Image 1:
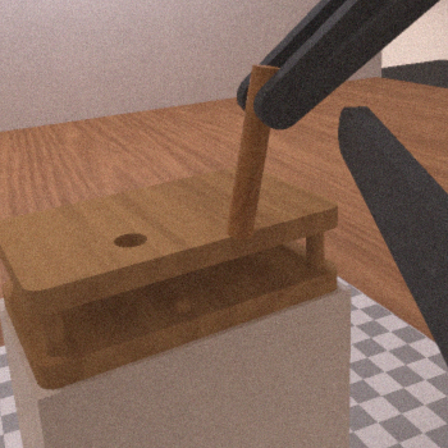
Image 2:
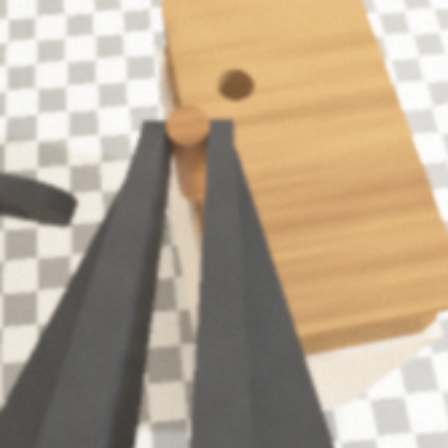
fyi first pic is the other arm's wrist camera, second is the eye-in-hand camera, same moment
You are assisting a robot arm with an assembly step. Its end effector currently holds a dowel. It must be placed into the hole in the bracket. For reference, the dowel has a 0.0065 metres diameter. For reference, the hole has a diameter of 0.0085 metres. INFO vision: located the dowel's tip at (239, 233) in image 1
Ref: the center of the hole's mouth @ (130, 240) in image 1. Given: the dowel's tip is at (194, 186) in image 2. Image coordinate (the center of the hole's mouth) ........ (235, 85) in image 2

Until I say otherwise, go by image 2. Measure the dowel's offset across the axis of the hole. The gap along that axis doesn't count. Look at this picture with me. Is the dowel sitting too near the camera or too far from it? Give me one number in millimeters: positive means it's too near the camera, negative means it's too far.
+25.9 mm
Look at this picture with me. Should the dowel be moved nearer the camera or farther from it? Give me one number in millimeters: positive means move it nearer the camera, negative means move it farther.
-25.9 mm
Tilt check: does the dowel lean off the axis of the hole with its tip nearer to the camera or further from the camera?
Further
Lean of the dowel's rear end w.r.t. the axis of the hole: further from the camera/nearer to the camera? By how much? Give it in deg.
Nearer, 11 degrees
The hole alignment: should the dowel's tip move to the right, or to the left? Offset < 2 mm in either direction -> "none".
Right
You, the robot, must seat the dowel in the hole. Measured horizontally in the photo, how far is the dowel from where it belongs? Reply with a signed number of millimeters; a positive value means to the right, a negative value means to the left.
-7.9 mm
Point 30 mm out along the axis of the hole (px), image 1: (118, 123)
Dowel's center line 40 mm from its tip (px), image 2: (187, 126)
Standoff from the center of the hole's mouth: 0.8 mm
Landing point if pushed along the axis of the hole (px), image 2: (194, 187)
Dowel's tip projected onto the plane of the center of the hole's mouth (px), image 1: (239, 236)
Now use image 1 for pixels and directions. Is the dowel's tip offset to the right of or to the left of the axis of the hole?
Right
